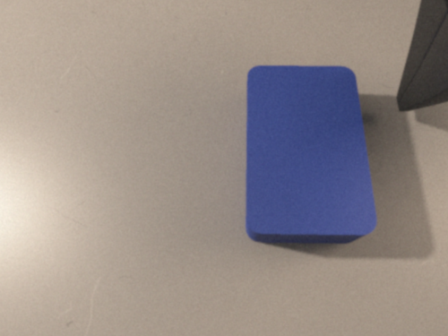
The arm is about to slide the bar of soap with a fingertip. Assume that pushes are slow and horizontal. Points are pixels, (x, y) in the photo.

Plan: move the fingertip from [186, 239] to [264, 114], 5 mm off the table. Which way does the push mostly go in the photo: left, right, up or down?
up

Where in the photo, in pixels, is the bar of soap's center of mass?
[301, 151]

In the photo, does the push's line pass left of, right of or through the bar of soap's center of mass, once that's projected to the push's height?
Left of it

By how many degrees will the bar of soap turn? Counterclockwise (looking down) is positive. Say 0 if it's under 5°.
-14
